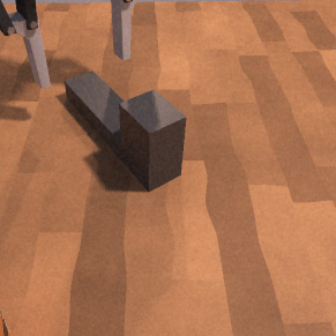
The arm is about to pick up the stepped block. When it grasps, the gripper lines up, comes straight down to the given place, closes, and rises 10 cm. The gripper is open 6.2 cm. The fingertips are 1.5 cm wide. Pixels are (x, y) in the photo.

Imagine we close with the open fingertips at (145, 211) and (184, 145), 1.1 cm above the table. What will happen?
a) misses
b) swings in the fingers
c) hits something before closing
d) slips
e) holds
d
